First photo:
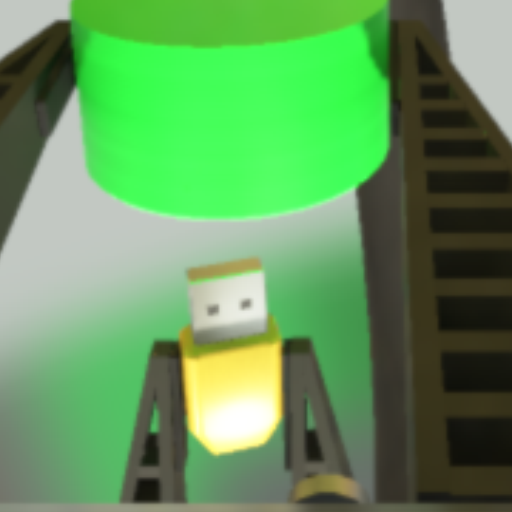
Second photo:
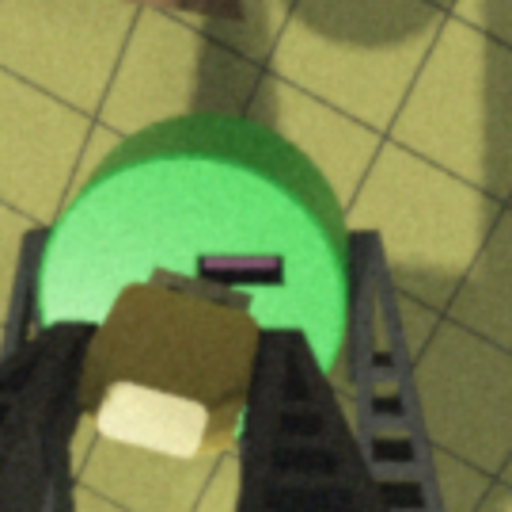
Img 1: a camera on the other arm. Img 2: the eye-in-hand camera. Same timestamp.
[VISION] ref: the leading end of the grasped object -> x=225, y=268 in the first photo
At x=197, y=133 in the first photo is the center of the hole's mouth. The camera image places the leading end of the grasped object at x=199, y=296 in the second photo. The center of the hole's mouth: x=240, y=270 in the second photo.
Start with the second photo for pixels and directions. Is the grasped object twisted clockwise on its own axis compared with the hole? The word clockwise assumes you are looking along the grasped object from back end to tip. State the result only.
yes
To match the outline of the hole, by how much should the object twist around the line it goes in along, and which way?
Anticlockwise, 17°.
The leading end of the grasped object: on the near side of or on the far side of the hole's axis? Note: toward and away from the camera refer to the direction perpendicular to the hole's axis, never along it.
near side
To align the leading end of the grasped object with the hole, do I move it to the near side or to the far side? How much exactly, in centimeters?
far side, 0.6 cm
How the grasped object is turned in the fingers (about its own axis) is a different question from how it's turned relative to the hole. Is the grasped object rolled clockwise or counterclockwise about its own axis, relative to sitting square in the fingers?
clockwise
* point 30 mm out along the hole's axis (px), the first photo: x=208, y=309
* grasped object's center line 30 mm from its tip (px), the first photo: x=236, y=421
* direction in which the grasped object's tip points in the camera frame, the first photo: [-0.01, -0.94, -0.33]
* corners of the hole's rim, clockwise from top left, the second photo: x=194, y=253, x=284, y=254, x=285, y=287, x=195, y=287
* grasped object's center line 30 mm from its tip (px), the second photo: x=157, y=405
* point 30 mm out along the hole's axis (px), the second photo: x=214, y=358
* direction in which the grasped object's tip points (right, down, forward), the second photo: [0.01, -0.38, 0.92]
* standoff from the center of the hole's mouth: 2.7 cm
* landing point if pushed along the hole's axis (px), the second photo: x=224, y=224
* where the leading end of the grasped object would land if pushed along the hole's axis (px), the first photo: x=216, y=115
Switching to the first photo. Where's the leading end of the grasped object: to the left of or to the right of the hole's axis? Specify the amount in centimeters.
right, 0.3 cm
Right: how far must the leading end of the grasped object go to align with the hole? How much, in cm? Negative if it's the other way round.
-0.3
